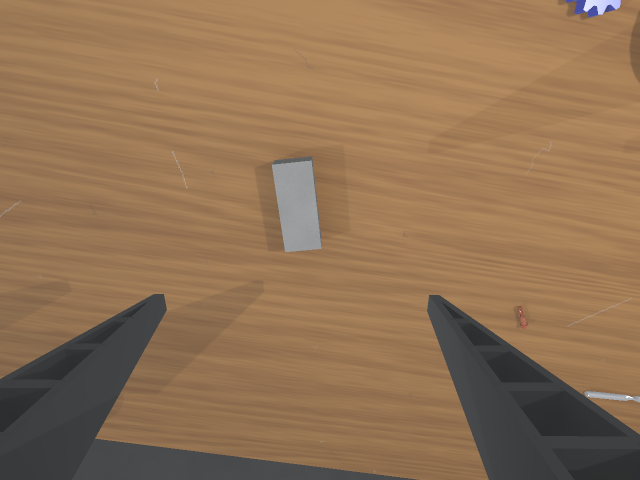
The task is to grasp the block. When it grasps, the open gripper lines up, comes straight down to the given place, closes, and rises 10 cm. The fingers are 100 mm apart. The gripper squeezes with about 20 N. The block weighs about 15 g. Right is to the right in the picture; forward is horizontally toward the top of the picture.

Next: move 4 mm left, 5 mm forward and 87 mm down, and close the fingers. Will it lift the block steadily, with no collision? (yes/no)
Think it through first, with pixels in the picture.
Open fingertips: (215, 216) and (383, 216)
Their height above the table: 8 mm
Way in: clear.
The fingers overlap it by 6 mm from their tips.
Width at the pads: 22 mm
Once gripped, the pads press on it about 5° from head-on.
Weight: about 15 g
Center of mass: (298, 205), 7 mm horizontally from the middle of where it's gripped
The pads can hold that.
Answer: yes

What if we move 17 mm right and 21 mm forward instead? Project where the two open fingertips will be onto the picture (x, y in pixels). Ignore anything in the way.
(202, 251) and (482, 252)

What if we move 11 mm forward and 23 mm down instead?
(183, 250) and (416, 251)

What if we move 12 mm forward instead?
(160, 274) and (431, 275)

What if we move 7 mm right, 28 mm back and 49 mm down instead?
(222, 297) and (410, 298)
